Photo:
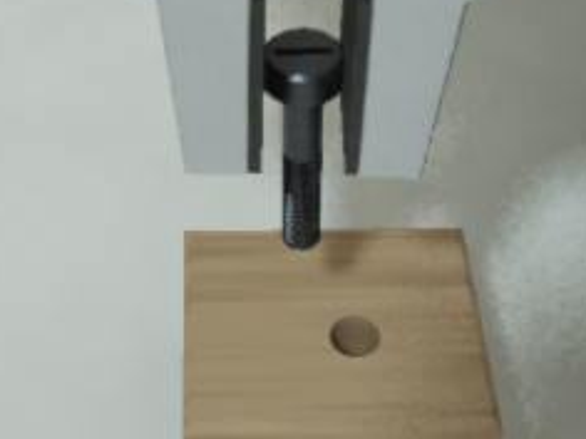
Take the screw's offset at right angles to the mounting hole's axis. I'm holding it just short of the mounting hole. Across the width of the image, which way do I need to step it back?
To the right.
